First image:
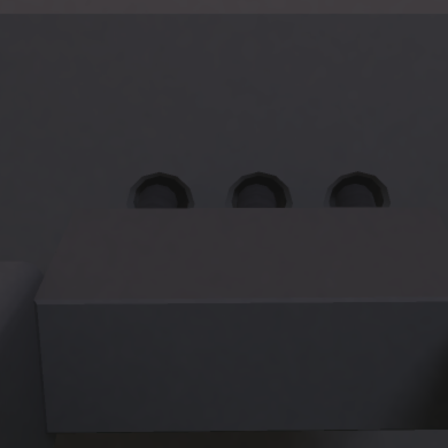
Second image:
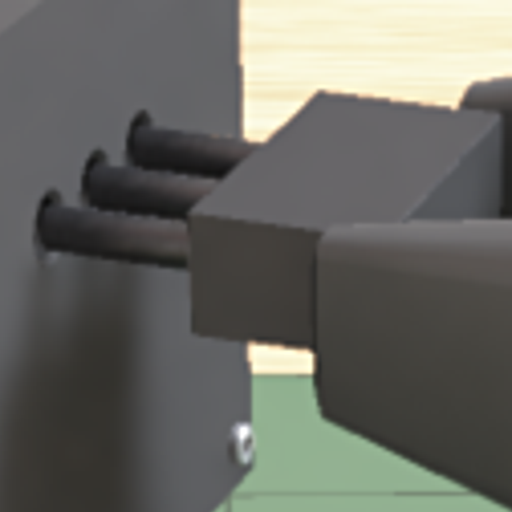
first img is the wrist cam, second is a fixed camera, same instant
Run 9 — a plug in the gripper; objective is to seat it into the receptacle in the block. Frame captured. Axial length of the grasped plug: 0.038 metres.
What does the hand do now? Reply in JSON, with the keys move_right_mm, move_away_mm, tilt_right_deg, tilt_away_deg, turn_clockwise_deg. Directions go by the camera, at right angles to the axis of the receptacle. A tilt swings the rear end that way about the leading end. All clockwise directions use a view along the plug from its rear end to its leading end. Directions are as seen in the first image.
{"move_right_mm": 0.3, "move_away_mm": 0.2, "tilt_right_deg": 0, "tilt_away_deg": 0, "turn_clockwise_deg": 0}
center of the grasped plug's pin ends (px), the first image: [256, 202]
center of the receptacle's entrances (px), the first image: [259, 203]
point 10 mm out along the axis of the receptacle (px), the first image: [259, 236]
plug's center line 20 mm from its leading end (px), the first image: [256, 273]
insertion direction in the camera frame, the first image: [-0.02, -0.32, 0.95]
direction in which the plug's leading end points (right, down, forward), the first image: [-0.02, -0.32, 0.95]
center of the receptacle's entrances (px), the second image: [95, 187]
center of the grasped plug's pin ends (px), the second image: [95, 186]
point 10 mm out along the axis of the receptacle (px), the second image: [184, 199]
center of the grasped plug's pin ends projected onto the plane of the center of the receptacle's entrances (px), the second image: [94, 186]
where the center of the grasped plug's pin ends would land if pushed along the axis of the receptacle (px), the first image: [256, 201]
